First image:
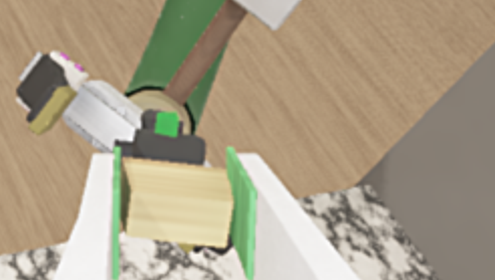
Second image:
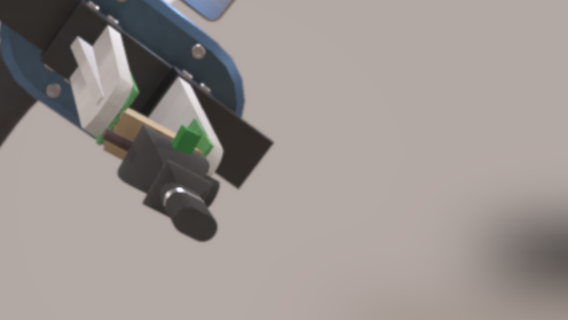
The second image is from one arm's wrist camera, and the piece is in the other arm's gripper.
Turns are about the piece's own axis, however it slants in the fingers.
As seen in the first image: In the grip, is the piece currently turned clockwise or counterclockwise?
Clockwise
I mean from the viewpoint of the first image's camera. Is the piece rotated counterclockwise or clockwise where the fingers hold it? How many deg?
7° clockwise
